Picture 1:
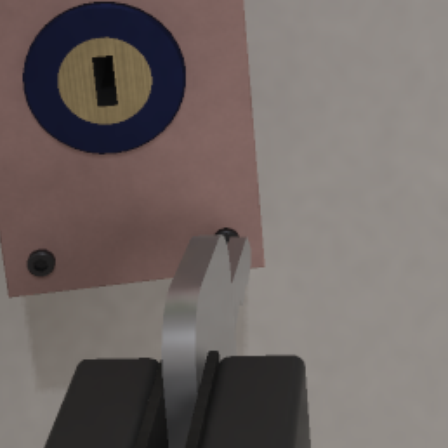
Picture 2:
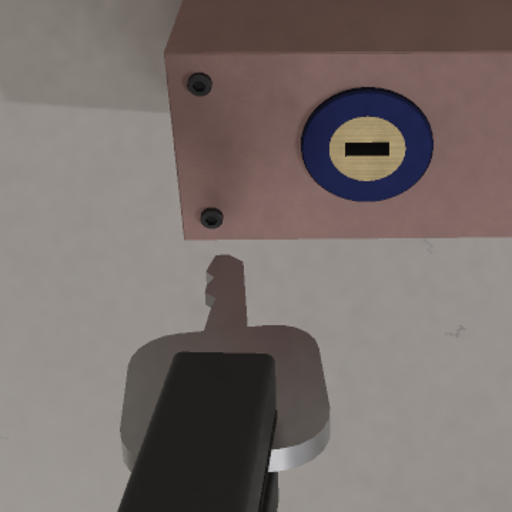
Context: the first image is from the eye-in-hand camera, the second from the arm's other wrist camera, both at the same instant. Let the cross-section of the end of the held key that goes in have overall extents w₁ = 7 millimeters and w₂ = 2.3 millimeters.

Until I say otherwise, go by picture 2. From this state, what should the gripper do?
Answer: Tilt the held key's back end 7° left and 10° to the far side, pivoting on its tip. Move the held key 2.33 cm right and 1.93 cm to the near side. Then push it straight in.
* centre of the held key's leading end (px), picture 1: (242, 253)
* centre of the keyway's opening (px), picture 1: (105, 81)
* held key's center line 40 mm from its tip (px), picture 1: (199, 391)
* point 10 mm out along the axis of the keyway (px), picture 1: (100, 107)
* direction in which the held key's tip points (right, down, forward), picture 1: [0.02, -0.15, 0.99]
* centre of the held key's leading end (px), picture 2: (222, 260)
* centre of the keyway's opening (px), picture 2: (367, 149)
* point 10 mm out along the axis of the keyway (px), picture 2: (368, 182)
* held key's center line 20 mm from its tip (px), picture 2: (224, 327)
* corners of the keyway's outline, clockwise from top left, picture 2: (345, 142), (389, 141), (389, 156), (345, 156)
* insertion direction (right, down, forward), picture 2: [-0.02, -0.48, 0.88]
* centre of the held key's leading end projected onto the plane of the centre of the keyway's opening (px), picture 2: (227, 230)
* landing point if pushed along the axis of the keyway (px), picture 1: (239, 226)
